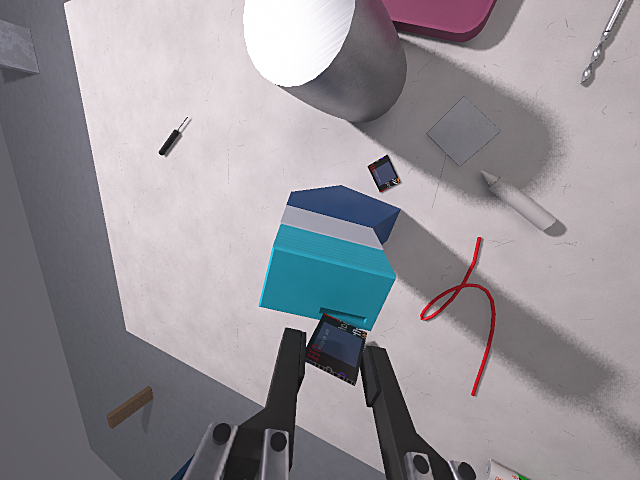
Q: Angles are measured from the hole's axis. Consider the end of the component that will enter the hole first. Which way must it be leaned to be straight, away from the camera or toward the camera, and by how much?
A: Toward the camera, 8°

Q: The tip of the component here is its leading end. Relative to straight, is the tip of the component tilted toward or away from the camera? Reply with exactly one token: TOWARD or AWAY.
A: AWAY

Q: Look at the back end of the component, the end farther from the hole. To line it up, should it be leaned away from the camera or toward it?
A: Away

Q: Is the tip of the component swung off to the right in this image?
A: Yes.

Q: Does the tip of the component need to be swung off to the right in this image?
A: No.

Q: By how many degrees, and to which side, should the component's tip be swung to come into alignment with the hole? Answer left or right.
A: 17 degrees, left
